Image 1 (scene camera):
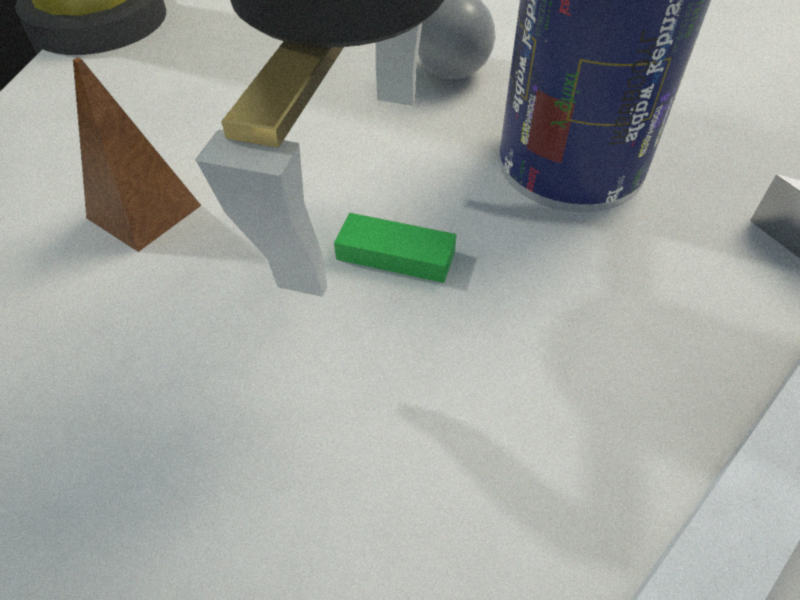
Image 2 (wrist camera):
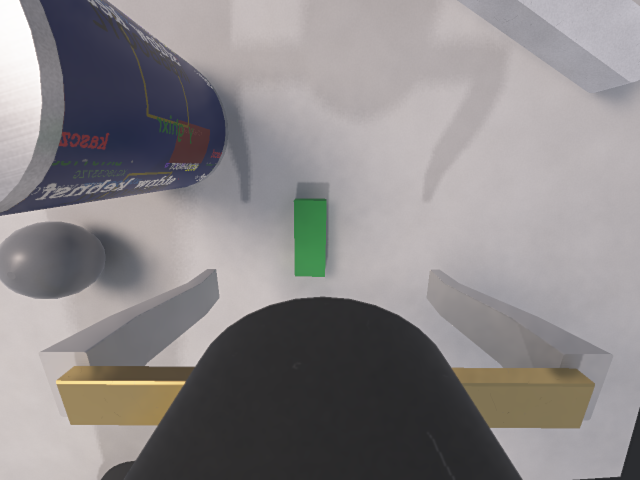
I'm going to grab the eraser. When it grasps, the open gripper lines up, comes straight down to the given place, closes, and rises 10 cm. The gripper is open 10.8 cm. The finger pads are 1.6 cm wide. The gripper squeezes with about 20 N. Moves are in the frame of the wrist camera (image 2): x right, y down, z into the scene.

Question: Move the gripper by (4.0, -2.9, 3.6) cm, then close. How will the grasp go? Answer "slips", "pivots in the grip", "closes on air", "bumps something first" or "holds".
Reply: bumps something first

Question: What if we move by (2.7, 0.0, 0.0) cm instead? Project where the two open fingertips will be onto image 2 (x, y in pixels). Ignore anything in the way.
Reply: (269, 283) and (480, 284)

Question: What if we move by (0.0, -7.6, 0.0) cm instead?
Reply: (218, 136) and (428, 135)
